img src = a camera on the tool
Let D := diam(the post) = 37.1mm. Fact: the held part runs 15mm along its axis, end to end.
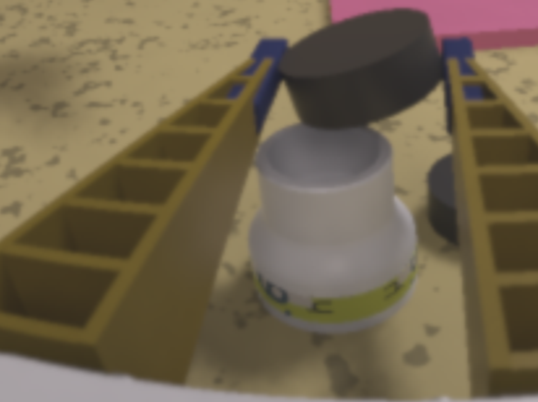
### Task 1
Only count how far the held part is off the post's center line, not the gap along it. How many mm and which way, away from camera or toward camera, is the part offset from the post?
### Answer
6 mm away from the camera.
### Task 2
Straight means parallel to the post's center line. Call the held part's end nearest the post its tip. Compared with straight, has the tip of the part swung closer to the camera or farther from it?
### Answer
closer
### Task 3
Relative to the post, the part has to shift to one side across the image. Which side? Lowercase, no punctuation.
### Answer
left
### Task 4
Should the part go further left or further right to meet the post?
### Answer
left
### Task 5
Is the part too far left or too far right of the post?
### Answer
right
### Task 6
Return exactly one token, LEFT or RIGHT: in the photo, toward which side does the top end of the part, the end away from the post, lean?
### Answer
LEFT
